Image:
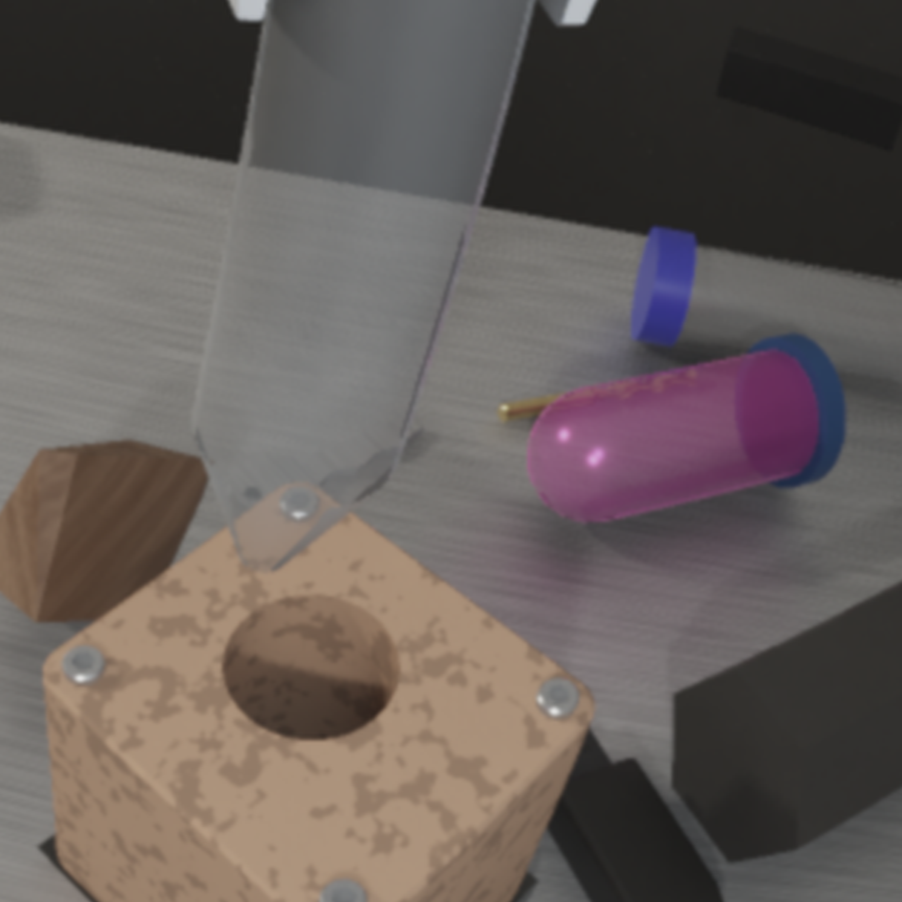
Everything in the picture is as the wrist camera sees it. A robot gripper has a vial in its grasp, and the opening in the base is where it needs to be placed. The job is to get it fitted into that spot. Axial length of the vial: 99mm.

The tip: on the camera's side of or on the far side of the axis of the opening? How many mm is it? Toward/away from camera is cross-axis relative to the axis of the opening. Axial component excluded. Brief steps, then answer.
Tip at (262, 553), opening at (311, 665)
Gap along the axis ≈ 36.2 mm
Pushed straight in, it lands at (246, 717)
Its miss has a component of 57.5 px towards the camera
Scale that way ≈ 6.01 px/mm
Offset = 57.5 / 6.01 = 9.6 mm
Final answer: Camera's side, 9.6 mm
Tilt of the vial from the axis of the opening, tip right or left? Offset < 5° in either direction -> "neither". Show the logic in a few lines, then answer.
Tip at (262, 553)
50 mm back along its center line: (351, 217)
If it were straight, that would be at (283, 226)
The difference has a component of 67.5 px right
At about 10.26 px/mm, that's 67.5 / 10.26 = 6.6 mm
Its tail end leans asin(6.6 / 50) = 8° that way, so its tip points left
Final answer: Left
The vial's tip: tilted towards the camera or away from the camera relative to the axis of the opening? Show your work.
Tip at (262, 553)
50 mm back along its center line: (351, 217)
If it were straight, that would be at (283, 226)
The difference has a component of 16.5 px away from the camera
At about 6.58 px/mm, that's 16.5 / 6.58 = 2.5 mm
Its tail end leans asin(2.5 / 50) = 3° that way, so its tip points towards the camera
Final answer: Towards
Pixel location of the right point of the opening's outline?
(399, 672)
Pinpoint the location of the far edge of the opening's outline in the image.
(319, 594)
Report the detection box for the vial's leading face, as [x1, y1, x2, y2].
[238, 535, 286, 572]
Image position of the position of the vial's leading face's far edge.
(264, 535)
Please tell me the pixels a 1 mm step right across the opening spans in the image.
7.1
